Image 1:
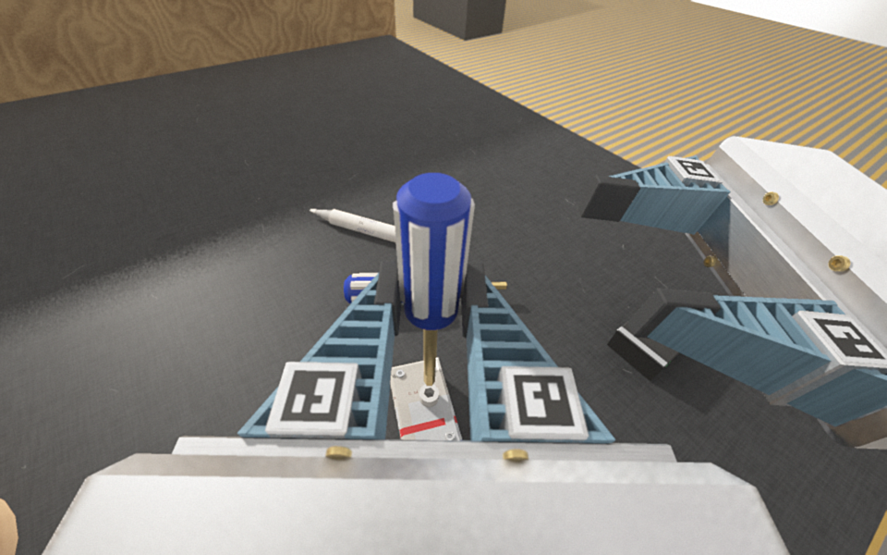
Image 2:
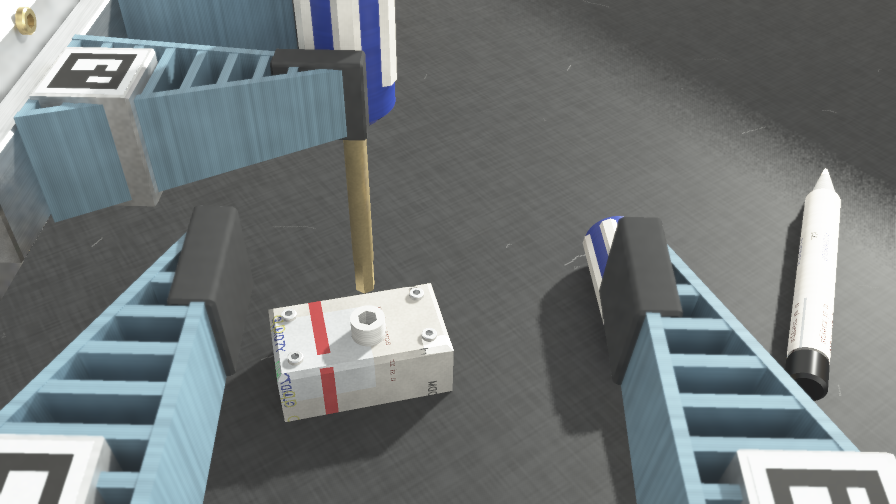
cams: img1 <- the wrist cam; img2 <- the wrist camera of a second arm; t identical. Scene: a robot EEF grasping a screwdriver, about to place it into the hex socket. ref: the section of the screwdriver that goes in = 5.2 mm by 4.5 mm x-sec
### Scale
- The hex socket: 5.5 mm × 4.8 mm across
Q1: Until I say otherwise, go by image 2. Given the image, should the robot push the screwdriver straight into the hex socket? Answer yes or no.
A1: No. Roll the screwdriver 15 degrees anticlockwise, as seen from its back end. Then push it straight in.

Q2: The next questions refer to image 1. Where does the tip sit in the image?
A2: (429, 381)

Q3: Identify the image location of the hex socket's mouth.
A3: (429, 392)

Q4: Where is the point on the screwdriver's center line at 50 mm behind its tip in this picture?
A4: (431, 317)

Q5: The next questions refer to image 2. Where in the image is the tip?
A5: (365, 287)

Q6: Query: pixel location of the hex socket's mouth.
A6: (367, 317)

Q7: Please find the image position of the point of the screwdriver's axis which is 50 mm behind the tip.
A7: (353, 124)

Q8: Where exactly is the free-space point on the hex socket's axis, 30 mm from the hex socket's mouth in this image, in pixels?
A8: (361, 233)

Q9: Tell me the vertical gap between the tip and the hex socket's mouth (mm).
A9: 11 mm

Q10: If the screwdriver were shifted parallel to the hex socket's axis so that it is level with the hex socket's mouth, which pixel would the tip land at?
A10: (367, 317)

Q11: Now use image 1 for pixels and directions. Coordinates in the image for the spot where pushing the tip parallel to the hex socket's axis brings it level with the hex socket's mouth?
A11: (429, 392)
